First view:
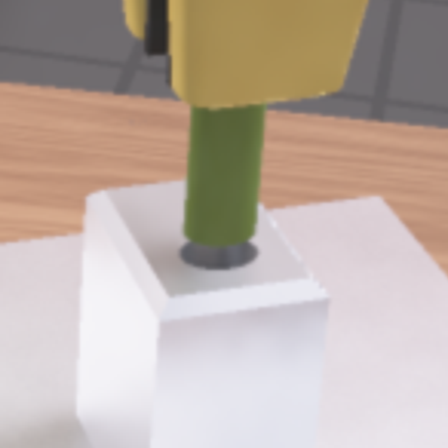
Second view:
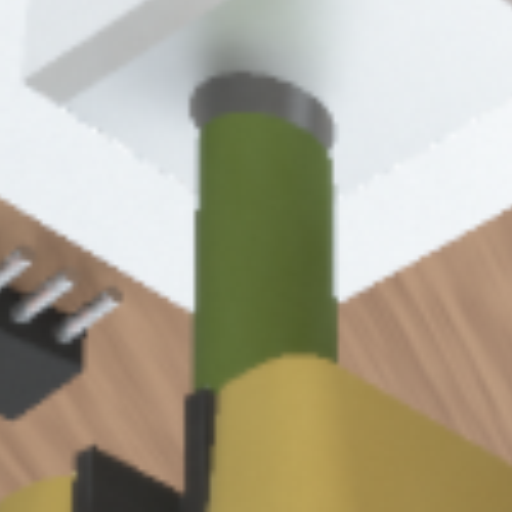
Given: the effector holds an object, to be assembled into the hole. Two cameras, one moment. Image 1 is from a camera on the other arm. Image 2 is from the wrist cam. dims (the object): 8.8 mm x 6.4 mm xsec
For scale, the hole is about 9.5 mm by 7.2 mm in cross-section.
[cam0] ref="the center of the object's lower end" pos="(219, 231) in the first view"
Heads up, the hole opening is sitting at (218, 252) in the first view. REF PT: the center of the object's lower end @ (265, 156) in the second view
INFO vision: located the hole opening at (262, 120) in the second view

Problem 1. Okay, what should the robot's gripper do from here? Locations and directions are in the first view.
It's lined up and straight, so push it straight in.
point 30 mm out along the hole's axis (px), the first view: (235, 20)
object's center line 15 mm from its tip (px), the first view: (227, 117)
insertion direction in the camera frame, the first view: [-0.02, 0.93, 0.38]
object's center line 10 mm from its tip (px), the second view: (265, 298)
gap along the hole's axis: 3 mm
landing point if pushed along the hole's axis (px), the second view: (265, 119)
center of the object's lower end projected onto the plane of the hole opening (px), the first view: (218, 251)
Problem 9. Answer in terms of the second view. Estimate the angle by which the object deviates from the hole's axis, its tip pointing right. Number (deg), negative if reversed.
0
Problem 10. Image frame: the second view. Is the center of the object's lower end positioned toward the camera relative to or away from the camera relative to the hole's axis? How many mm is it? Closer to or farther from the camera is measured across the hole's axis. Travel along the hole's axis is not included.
0 mm
